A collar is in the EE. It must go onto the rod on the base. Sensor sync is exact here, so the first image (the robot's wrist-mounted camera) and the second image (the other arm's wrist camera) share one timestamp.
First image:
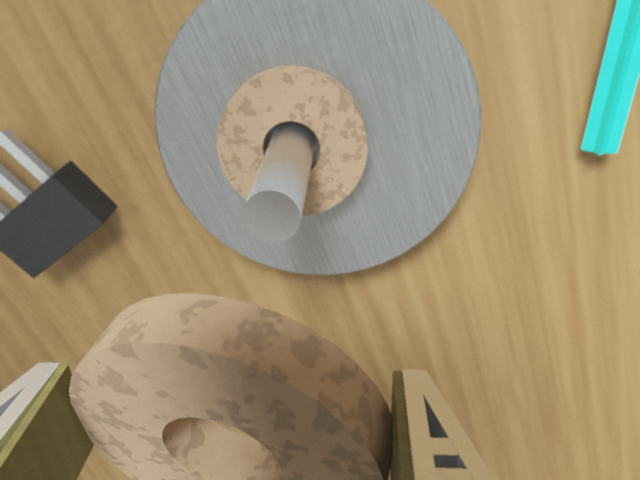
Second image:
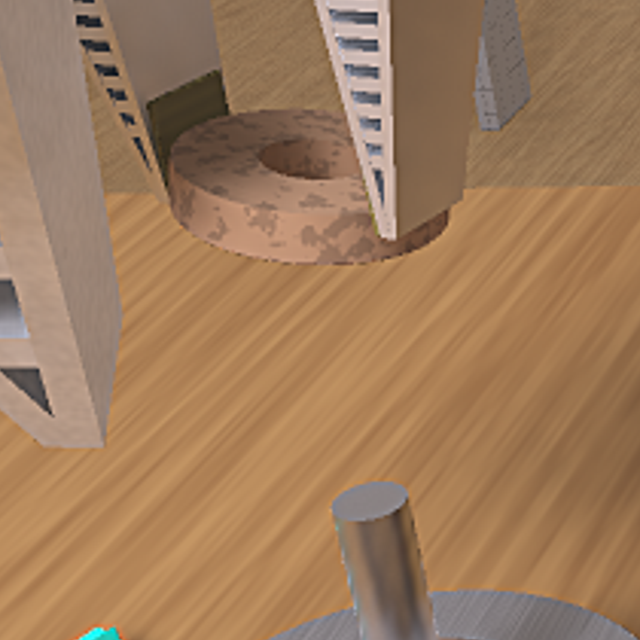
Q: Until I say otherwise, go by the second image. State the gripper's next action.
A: Swing the collar's back end 14 deg to the left and 4 deg away from the viewer, pivoting on its leading end. Move the collar 4 mm toward the viewer. Then slide it straight on.
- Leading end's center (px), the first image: [244, 404]
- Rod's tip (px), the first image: [271, 217]
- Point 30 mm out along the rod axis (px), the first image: [246, 302]
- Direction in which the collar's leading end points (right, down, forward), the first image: [0.26, -0.60, 0.75]
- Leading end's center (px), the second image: [310, 208]
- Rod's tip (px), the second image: [369, 500]
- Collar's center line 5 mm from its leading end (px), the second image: [311, 177]
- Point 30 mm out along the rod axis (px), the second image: [331, 330]
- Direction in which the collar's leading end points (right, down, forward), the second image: [-0.09, 0.88, 0.46]
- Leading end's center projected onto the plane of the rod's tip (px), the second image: [372, 486]
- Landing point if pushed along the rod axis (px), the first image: [284, 232]
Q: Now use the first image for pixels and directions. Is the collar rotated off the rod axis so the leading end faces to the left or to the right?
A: Right
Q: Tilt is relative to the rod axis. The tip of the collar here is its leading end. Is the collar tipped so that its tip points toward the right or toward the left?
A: Its tip points toward the right.
